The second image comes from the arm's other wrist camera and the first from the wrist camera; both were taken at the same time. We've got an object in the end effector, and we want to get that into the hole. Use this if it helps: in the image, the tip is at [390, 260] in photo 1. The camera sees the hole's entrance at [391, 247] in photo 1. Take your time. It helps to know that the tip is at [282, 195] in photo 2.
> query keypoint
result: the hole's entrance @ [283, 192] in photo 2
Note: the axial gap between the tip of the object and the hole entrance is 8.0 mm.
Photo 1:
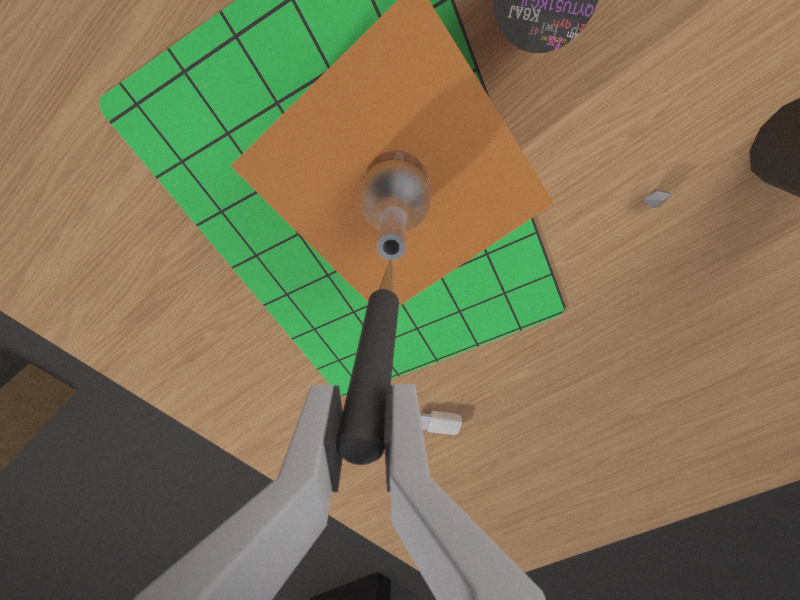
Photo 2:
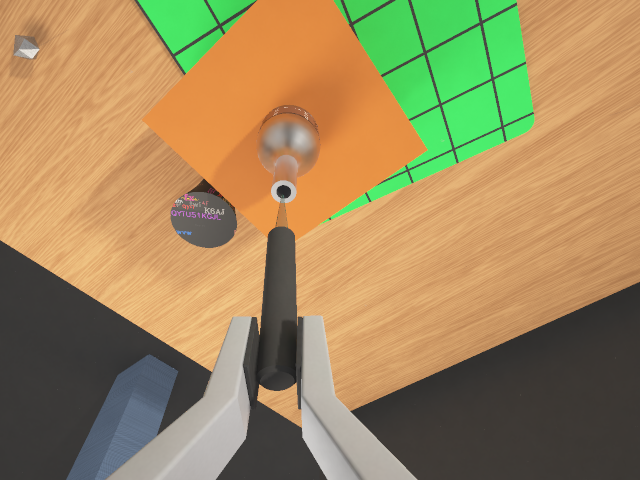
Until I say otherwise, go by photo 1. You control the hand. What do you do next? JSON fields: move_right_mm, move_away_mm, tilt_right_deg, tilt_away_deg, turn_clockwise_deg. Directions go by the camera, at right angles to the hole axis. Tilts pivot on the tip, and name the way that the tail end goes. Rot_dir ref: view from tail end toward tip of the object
{"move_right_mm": -0.2, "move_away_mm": -2.1, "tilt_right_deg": 2, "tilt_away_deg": 2, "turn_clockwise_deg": 0}
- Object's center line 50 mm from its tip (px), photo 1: [378, 333]
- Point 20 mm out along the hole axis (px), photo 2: [281, 213]
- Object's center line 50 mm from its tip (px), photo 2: [280, 268]
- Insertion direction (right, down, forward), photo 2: [-0.03, -0.57, 0.82]
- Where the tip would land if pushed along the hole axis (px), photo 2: [283, 187]
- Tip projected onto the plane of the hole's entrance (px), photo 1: [391, 251]
